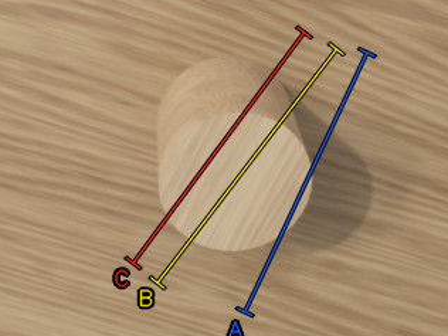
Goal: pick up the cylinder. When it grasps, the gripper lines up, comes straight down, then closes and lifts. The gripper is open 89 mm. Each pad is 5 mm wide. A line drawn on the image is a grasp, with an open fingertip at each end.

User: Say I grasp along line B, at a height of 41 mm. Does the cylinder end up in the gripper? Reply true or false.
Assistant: true
